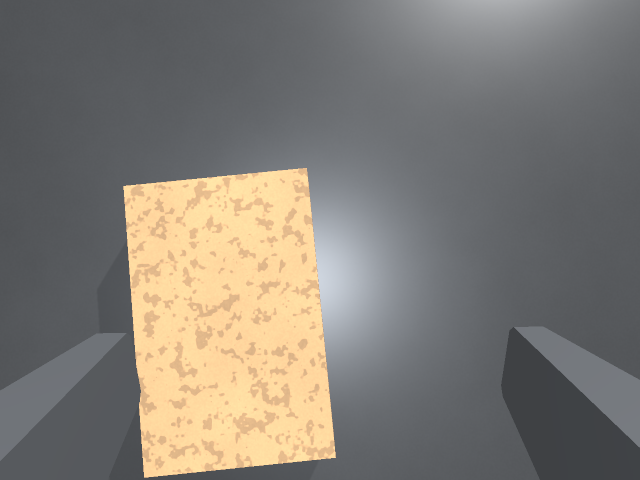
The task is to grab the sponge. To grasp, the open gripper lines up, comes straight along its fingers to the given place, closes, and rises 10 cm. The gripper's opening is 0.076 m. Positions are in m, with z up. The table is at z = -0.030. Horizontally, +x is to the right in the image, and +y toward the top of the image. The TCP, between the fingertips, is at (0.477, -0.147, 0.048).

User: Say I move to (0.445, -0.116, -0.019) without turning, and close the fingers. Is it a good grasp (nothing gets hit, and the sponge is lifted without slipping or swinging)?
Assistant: Yes

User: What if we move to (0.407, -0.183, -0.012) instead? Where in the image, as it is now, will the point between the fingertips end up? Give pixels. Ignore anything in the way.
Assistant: (109, 437)

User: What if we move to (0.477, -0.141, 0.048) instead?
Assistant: (320, 335)

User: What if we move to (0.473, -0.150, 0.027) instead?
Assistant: (308, 357)

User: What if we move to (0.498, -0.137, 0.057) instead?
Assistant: (433, 315)

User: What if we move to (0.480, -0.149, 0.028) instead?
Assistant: (332, 355)

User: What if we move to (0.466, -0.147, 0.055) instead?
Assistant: (267, 371)

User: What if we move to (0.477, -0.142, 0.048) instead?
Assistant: (320, 337)
